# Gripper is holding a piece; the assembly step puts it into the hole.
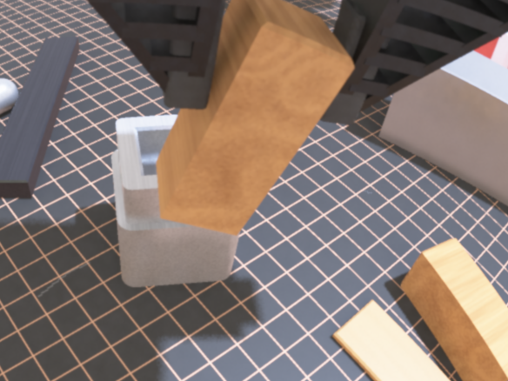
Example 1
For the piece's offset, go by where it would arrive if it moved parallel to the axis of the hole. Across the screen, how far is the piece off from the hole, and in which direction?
5 mm to the right

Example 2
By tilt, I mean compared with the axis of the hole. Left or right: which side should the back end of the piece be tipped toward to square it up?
Left

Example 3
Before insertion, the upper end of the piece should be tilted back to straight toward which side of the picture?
Left

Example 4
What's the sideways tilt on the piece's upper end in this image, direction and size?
Right, 19°

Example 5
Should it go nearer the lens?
No

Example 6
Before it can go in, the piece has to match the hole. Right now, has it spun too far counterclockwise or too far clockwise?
clockwise
